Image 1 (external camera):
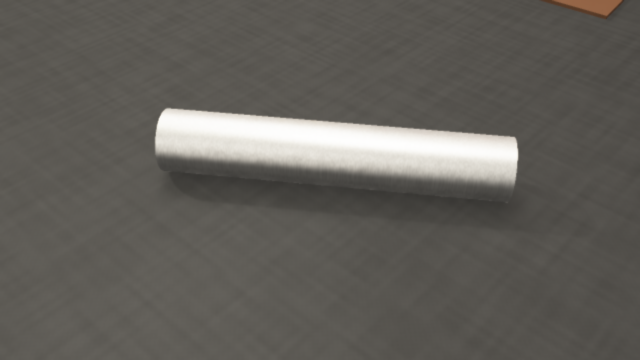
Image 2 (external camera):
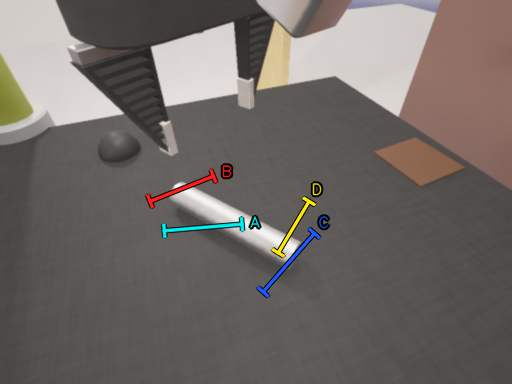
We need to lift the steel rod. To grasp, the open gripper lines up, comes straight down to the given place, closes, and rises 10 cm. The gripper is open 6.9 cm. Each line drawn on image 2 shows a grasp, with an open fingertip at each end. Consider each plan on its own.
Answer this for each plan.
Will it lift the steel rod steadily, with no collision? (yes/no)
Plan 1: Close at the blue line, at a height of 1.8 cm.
no
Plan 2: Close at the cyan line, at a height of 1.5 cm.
no
